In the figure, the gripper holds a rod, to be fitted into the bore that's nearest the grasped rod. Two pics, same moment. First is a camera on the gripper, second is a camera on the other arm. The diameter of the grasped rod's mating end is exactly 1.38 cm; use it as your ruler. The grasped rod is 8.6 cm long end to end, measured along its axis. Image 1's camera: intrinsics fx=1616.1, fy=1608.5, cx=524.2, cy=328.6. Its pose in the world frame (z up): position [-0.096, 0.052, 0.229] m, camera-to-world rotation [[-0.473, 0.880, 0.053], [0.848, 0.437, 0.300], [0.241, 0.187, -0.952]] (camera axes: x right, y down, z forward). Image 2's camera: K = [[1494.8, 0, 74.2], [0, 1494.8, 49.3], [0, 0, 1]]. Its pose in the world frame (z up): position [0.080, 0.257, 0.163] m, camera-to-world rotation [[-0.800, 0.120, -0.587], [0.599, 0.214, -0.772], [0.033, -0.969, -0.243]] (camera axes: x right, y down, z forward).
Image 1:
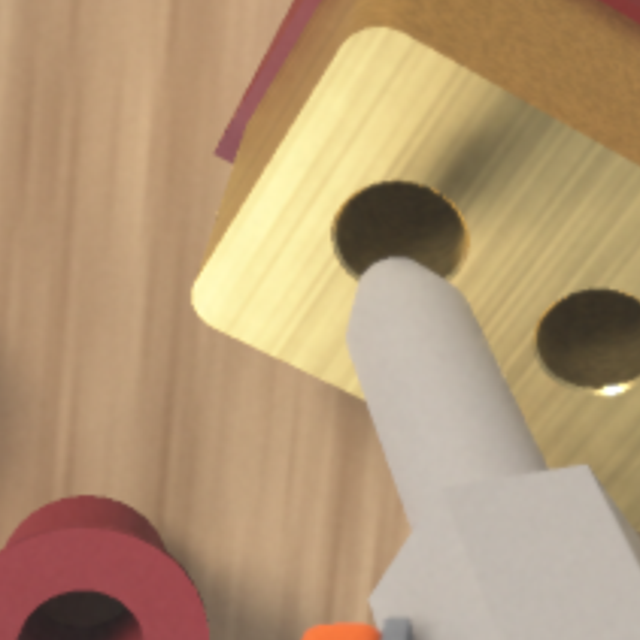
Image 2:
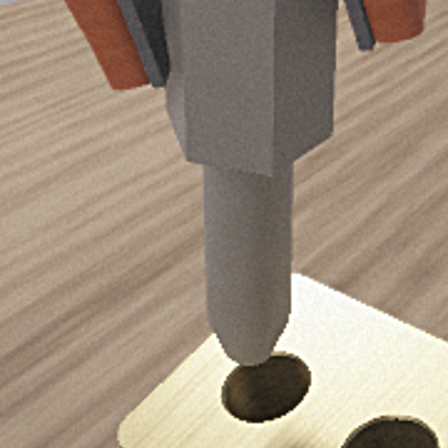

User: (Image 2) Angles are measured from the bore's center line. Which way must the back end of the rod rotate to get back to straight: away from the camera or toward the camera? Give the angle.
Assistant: Away from the camera, 7°
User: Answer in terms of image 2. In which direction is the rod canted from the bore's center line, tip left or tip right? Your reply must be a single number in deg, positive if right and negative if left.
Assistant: -16
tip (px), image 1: (393,290)
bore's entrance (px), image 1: (400,239)
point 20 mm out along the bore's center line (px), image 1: (384,342)
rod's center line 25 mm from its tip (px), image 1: (448,421)
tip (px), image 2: (248,346)
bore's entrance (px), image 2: (265,386)
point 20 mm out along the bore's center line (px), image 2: (229,303)
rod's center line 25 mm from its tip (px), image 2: (247,236)
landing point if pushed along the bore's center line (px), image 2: (265,387)
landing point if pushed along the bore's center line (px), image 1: (400,241)
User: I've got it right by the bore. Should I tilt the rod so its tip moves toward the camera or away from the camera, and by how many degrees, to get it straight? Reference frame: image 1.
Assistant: Tip toward the camera, 5°
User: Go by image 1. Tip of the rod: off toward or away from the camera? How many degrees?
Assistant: Away, 5°
